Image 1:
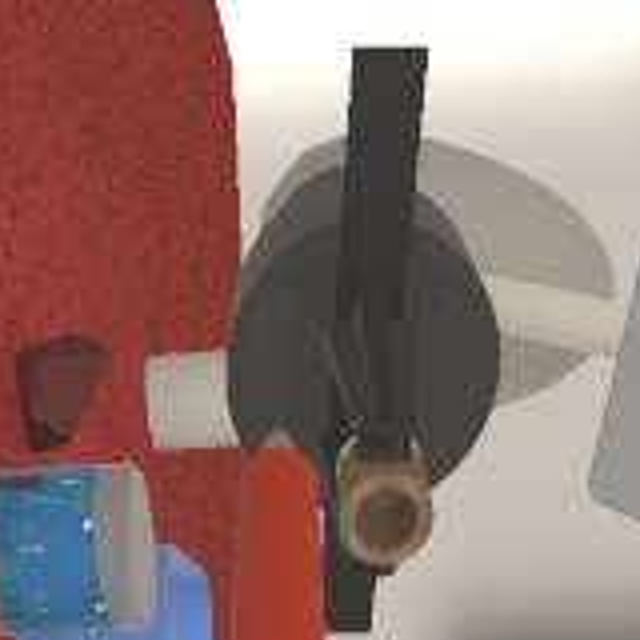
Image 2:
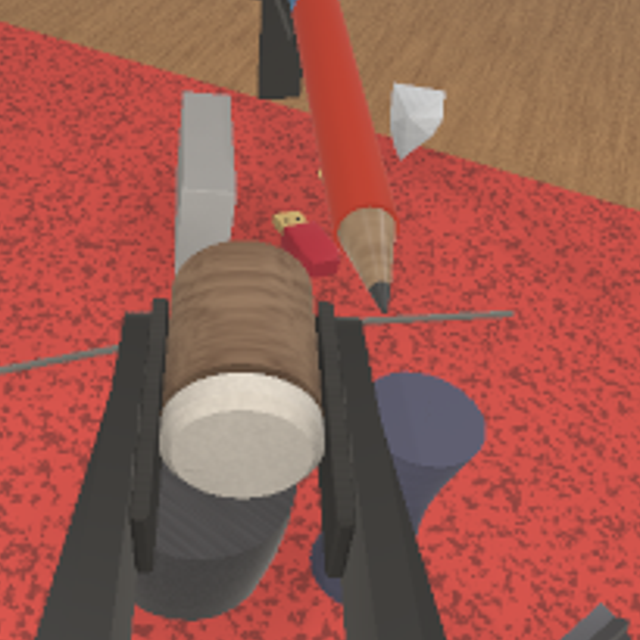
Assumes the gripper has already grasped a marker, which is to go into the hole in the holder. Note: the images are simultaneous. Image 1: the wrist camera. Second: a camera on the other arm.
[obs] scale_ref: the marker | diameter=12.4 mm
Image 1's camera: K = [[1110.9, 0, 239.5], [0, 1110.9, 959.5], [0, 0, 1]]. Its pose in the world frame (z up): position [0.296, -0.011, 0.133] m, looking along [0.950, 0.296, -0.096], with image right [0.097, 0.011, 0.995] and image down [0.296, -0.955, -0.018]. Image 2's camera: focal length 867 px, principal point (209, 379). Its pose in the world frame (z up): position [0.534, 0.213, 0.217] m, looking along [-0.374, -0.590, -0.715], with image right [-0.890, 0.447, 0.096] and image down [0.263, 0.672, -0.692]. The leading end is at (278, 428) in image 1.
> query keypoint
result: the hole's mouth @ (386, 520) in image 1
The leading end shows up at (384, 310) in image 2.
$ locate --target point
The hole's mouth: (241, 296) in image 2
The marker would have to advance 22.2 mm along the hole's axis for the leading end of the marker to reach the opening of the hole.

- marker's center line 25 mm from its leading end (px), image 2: (364, 220)
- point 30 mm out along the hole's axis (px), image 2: (242, 168)

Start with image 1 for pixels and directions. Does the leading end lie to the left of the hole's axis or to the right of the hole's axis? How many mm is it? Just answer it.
18.5 mm left
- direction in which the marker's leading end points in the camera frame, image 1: [0.02, -0.74, 0.68]

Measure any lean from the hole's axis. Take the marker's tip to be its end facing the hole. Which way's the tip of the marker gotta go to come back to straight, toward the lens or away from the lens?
Away

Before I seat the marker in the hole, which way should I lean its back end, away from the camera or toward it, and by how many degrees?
Toward the camera, by 3 degrees.
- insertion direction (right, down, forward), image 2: [-0.03, 0.73, -0.68]

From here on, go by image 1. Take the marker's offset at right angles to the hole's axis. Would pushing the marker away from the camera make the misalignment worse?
No
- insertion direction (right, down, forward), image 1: [0.03, -0.70, 0.71]
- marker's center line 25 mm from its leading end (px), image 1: (278, 494)
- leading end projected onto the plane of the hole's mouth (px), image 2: (400, 409)
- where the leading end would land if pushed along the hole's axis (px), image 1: (279, 385)
